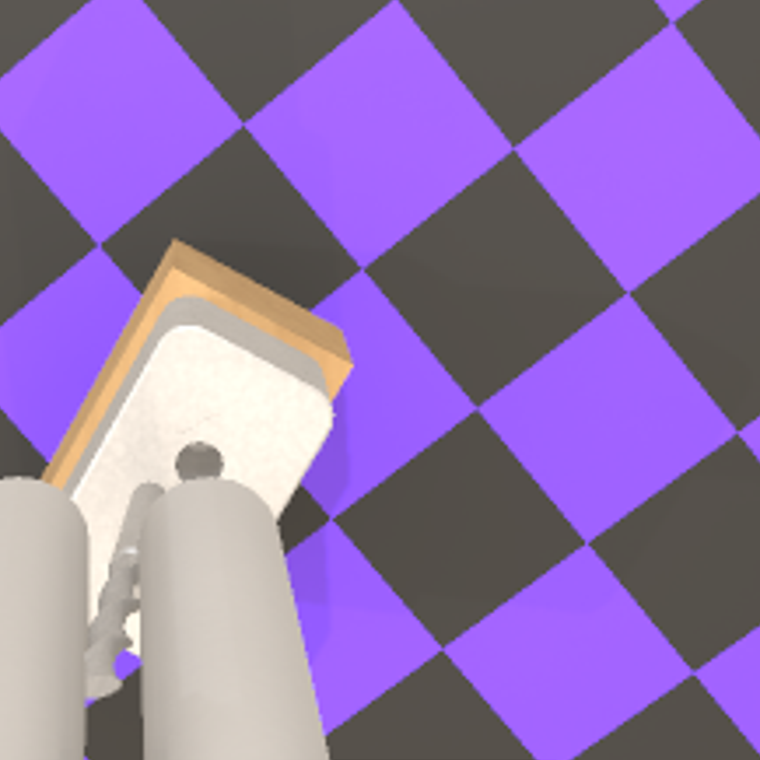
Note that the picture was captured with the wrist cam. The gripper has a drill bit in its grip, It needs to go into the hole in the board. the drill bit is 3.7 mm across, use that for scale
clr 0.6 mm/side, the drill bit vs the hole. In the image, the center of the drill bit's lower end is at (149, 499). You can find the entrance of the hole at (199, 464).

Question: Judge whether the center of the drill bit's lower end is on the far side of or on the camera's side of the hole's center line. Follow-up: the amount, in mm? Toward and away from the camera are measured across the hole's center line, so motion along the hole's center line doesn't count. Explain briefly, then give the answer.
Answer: Leading end at (149, 499), hole at (199, 464)
Gap along the axis ≈ 1.3 mm
Pushed straight in, it lands at (150, 495)
Its miss has a component of 32.5 px away from the camera
Scale that way ≈ 9.56 px/mm
Offset = 32.5 / 9.56 = 3.4 mm
So: far side, 3.4 mm

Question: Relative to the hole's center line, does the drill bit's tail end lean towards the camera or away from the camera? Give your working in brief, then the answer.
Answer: If it were straight, the drill bit would be seen about 18° from end-on
It's seen about 16° from end-on
Its tail end leans 18 - 16 = 2° towards the camera, so its leading end points away from the camera
So: towards

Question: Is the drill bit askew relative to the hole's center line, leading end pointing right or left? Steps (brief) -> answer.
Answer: Leading end at (149, 499)
50 mm back along its center line: (99, 675)
If it were straight, that would be at (131, 711)
The difference has a component of 33.5 px left
At about 13.63 px/mm, that's 33.5 / 13.63 = 2.5 mm
Its tail end leans asin(2.5 / 50) = 3° that way, so its leading end points right
So: right
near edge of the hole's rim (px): (200, 441)
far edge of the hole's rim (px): (198, 487)
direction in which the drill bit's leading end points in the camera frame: [0.09, -0.22, 0.97]
